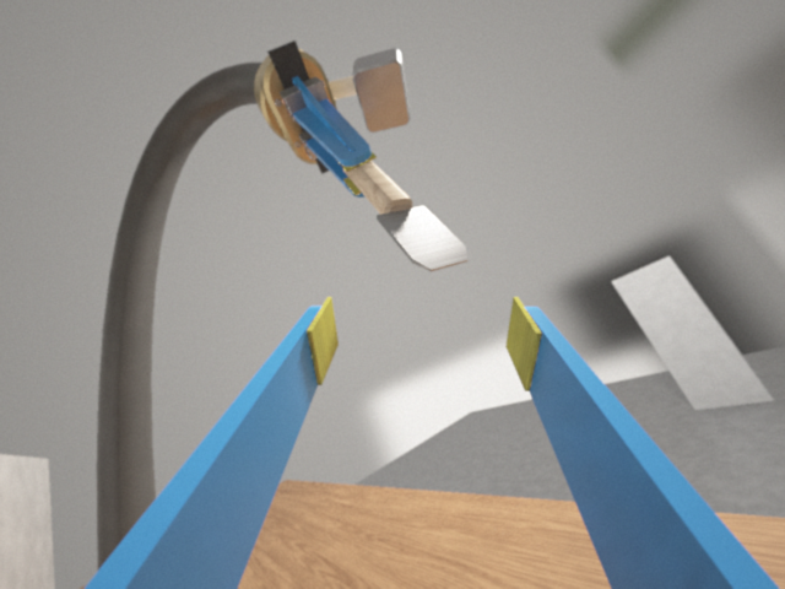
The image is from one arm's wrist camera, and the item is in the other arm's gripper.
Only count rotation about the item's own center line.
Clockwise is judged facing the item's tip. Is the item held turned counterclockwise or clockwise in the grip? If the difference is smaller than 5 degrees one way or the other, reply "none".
Clockwise
